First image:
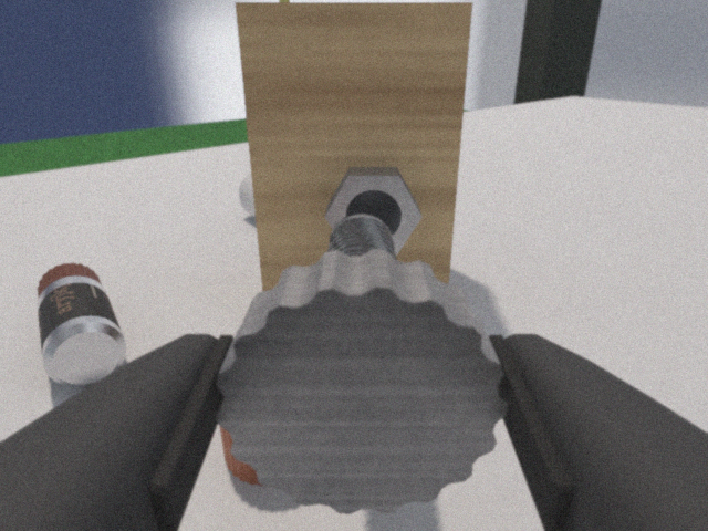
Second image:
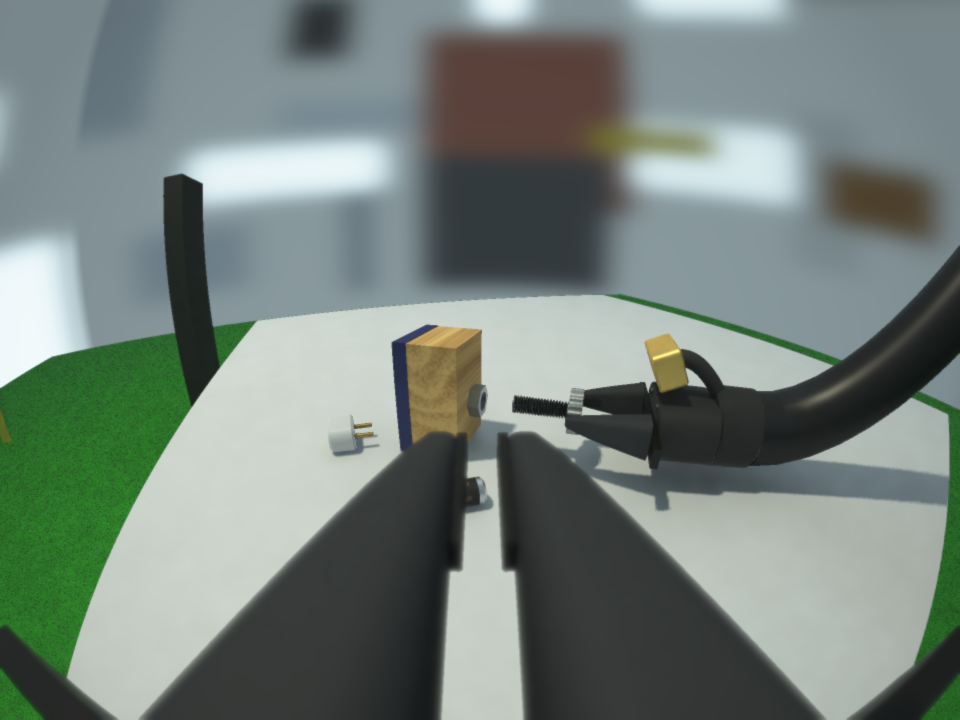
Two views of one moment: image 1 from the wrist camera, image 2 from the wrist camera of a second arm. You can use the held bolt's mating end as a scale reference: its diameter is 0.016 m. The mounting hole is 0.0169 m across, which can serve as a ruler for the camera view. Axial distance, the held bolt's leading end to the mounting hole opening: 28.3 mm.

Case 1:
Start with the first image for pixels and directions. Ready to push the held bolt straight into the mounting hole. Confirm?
Not yet. Shift the held bolt 3.6 mm right and 3.6 mm to the far side. Then slide it straight in.

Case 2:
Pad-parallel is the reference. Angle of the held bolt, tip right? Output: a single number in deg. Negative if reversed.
0.0

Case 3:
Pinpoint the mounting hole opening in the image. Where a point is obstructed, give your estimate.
[373, 217]

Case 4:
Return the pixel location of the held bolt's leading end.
[361, 243]

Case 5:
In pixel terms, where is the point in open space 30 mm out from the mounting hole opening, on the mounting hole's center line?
[376, 259]

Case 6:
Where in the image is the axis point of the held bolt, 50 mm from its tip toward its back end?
[361, 375]

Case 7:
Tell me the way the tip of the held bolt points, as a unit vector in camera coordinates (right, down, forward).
[0.00, -0.41, 0.91]

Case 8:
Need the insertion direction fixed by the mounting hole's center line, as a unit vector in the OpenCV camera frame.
[0.00, -0.41, 0.91]

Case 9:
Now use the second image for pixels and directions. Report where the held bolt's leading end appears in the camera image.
[513, 403]

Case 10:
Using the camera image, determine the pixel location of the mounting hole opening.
[483, 401]

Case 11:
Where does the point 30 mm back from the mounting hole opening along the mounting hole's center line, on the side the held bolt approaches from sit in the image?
[516, 405]

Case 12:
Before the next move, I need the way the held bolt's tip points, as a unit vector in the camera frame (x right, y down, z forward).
[-0.95, -0.11, 0.28]

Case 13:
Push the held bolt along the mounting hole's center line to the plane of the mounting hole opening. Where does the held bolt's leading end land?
[482, 399]

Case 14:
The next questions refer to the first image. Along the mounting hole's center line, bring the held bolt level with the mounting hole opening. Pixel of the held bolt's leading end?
[361, 206]
